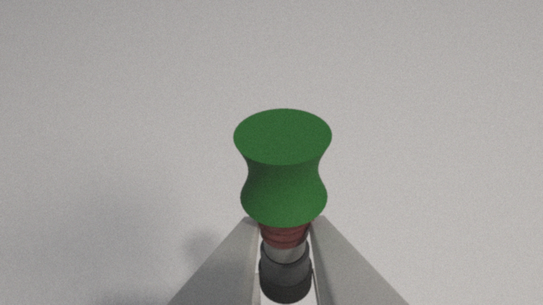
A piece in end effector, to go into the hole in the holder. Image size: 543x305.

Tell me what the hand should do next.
It's lined up and straight, so guide it straight in.
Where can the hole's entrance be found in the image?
(284, 247)
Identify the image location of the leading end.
(284, 247)
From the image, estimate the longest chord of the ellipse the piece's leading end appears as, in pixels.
39
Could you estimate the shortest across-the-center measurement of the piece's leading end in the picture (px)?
31
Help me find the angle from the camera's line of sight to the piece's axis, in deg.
38.8
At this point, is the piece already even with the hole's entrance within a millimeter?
yes
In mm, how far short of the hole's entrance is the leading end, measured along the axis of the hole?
0.2 mm
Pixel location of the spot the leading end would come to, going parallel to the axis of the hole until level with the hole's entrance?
(284, 247)
